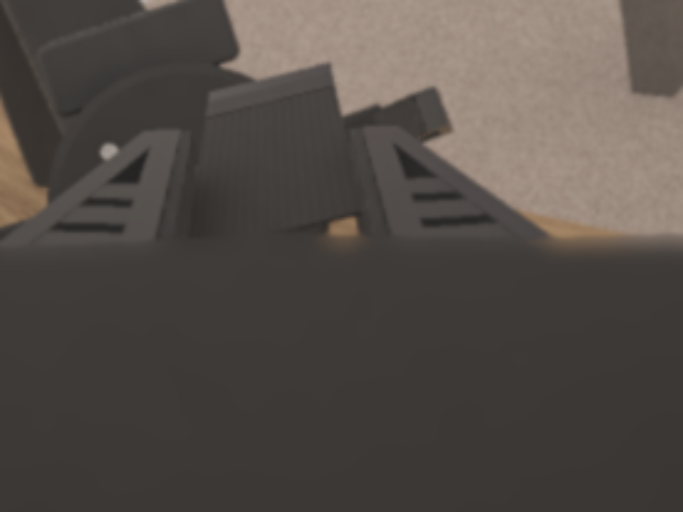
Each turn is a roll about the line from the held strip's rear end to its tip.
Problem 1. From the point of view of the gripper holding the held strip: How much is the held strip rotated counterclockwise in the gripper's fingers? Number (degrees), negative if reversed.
14
